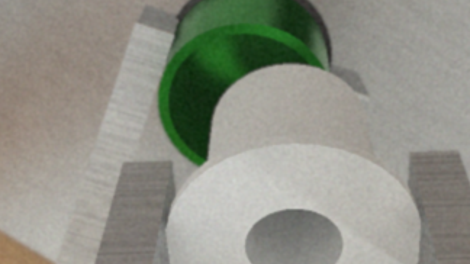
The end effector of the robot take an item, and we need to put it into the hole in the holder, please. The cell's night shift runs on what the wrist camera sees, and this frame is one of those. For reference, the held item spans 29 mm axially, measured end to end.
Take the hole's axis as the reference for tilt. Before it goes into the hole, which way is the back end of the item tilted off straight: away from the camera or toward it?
The back end is tilted 7° away from the camera.
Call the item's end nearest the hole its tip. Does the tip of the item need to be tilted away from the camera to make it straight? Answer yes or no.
yes
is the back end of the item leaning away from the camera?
yes
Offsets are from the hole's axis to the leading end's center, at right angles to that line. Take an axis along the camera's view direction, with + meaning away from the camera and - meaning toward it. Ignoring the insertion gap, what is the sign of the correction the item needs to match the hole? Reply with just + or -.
-
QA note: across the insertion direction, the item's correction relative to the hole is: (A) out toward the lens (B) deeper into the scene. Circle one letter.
A
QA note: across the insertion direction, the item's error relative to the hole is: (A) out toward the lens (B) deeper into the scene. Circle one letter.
B
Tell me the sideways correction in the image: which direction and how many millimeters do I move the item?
Left, 9.2 mm
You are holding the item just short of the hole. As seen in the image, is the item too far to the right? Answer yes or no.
Yes
